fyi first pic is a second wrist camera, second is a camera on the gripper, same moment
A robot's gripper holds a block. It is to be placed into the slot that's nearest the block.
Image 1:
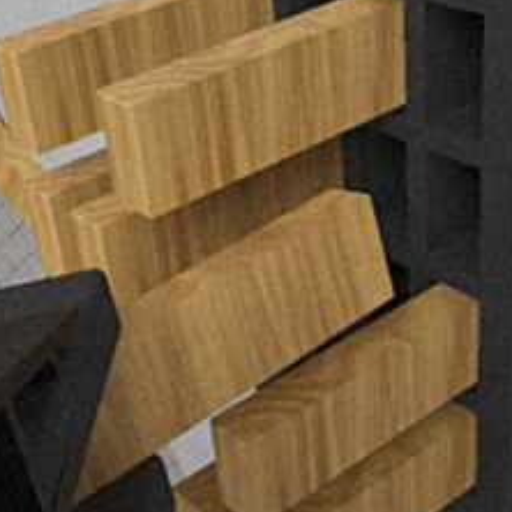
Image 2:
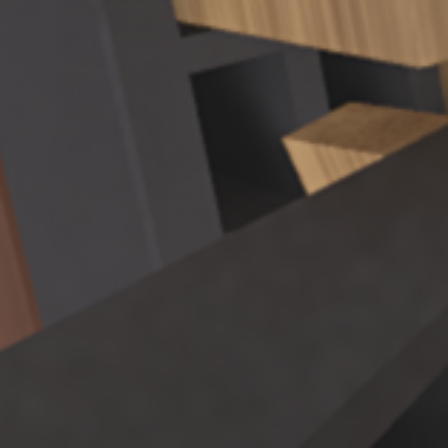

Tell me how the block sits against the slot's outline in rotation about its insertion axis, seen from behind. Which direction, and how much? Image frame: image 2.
Counterclockwise, 12 degrees
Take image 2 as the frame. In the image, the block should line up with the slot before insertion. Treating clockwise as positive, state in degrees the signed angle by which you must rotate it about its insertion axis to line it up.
+12°
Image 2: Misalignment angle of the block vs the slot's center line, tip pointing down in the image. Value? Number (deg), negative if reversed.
3
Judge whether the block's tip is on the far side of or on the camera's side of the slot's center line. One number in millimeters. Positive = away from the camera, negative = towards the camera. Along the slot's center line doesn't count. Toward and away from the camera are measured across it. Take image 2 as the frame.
2.1
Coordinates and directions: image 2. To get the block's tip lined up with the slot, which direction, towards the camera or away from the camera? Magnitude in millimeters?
2.1 mm towards
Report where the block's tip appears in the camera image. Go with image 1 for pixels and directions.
(364, 241)
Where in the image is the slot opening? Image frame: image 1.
(452, 214)
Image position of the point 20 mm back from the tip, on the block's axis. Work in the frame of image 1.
(249, 311)
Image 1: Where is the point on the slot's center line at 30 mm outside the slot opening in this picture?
(292, 302)
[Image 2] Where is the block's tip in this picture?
(345, 186)
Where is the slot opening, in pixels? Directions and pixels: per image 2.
(253, 141)
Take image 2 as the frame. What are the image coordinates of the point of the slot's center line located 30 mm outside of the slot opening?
(407, 186)
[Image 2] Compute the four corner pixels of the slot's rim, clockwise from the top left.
(188, 74), (283, 49), (313, 204), (222, 235)
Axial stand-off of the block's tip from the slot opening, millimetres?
16.3 mm
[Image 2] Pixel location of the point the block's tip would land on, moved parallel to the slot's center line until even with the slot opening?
(266, 162)
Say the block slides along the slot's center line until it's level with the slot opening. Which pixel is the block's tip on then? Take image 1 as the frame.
(447, 196)
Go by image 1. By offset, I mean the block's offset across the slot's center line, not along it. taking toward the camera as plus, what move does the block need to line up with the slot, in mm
-0.9 mm
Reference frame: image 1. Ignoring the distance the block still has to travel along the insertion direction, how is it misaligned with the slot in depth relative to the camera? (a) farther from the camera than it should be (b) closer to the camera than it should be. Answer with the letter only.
b
